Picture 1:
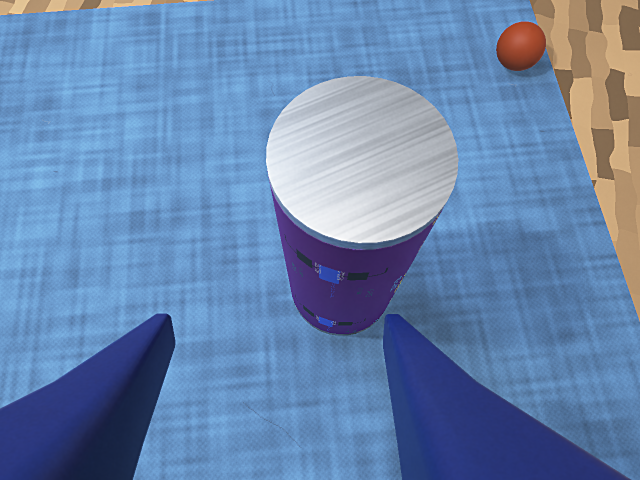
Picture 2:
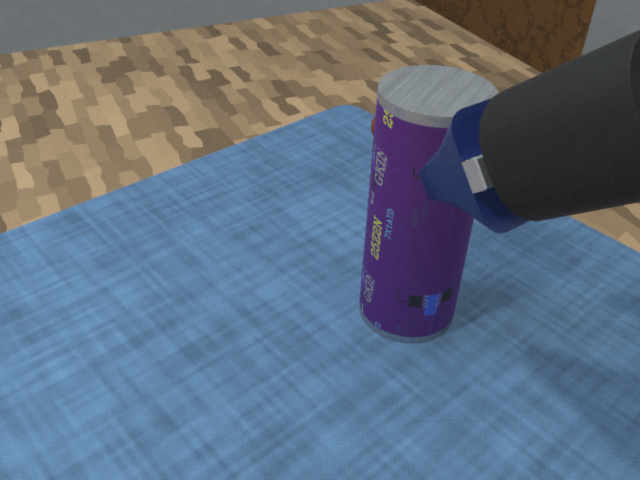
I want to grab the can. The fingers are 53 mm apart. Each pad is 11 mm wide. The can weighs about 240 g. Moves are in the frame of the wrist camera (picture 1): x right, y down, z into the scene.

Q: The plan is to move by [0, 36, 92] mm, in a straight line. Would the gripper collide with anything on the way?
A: No.

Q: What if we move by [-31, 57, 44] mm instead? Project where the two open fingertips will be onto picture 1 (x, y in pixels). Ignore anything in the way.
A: [122, 471] and [277, 471]

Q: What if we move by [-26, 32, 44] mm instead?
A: [137, 397] and [290, 397]
